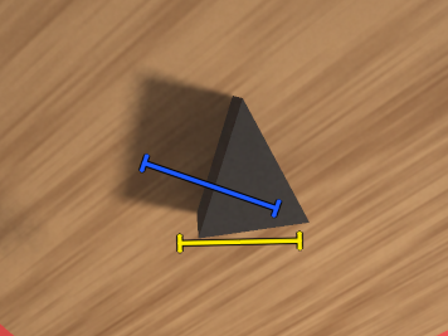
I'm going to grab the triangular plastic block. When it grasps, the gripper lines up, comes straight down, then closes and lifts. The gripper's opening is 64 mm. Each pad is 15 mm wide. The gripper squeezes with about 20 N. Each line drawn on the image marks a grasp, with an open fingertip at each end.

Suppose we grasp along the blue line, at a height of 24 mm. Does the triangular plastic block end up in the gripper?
No.
